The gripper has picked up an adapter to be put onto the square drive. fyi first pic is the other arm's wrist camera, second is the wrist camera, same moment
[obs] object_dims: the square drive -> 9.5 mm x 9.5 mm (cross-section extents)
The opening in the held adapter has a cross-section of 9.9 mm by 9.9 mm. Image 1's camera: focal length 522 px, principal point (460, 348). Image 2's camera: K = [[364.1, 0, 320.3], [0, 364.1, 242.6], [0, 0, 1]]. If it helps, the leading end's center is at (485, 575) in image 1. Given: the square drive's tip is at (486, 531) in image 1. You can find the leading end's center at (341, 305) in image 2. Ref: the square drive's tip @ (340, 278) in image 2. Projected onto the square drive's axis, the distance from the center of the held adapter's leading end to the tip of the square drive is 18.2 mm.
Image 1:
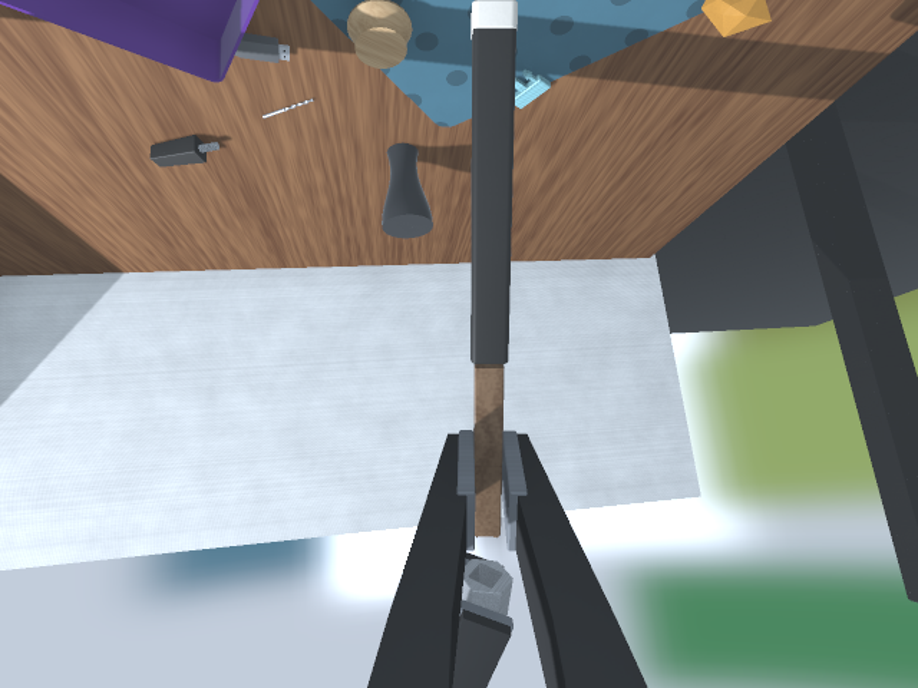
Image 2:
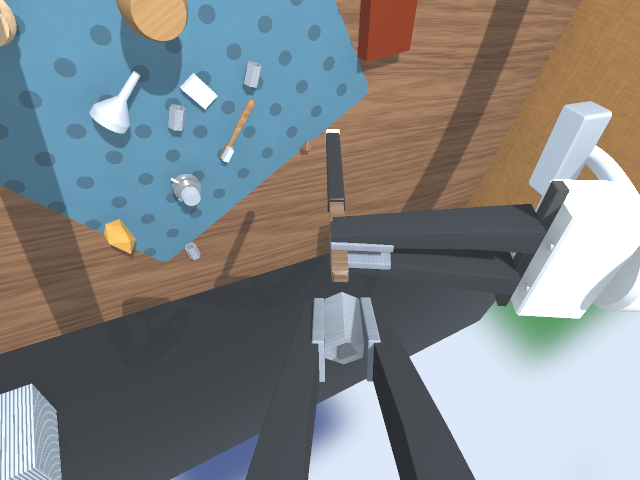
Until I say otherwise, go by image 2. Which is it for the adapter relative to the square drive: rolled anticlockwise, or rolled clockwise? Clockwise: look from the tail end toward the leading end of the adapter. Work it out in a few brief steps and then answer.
Across its leading end, its midline runs from (325, 311) to (357, 298)
Matched to the square drive, that would run from (323, 305) to (359, 305)
So it's rolled about 30° anticlockwise
Answer: Anticlockwise
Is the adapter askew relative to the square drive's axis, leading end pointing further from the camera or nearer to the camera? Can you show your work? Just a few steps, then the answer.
Leading end at (341, 305)
20 mm back along its center line: (343, 337)
If it were straight, that would be at (343, 339)
The difference has a component of 2.5 px nearer to the camera
At about 1.14 px/mm, that's 2.5 / 1.14 = 2.2 mm
Its tail end leans asin(2.2 / 20) = 6° that way, so its leading end points further from the camera
Answer: Further
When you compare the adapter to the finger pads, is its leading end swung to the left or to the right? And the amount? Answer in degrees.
0°
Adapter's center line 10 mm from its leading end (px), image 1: (482, 597)
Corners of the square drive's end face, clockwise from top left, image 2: (332, 273), (347, 273), (347, 282), (332, 283)
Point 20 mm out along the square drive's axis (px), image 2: (341, 308)
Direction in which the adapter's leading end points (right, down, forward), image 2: [0.00, -0.61, 0.79]
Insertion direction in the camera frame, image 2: [0.00, -0.69, 0.72]
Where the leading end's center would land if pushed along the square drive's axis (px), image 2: (340, 278)
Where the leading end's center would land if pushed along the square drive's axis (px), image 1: (486, 531)
